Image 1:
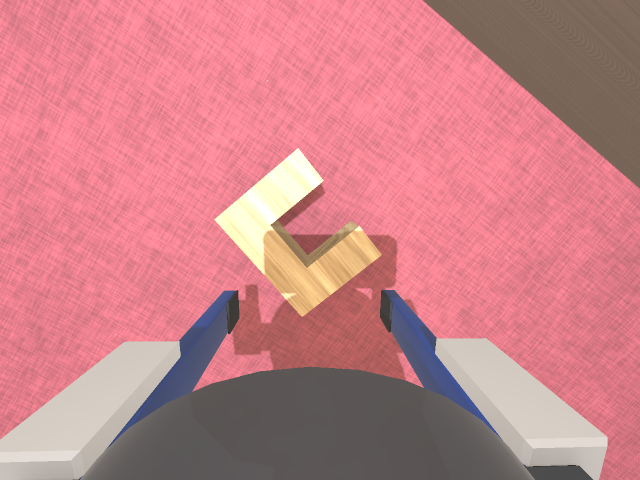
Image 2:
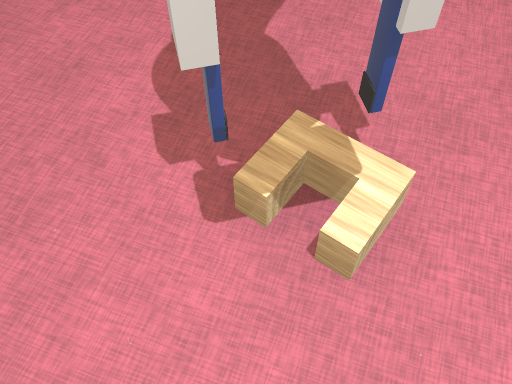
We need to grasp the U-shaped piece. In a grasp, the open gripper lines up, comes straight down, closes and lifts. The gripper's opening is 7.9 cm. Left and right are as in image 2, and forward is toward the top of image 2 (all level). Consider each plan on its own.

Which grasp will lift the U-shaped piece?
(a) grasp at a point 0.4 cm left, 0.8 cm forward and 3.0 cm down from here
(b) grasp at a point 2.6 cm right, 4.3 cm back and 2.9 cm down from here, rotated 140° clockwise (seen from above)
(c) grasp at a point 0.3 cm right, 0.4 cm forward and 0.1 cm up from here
(b)
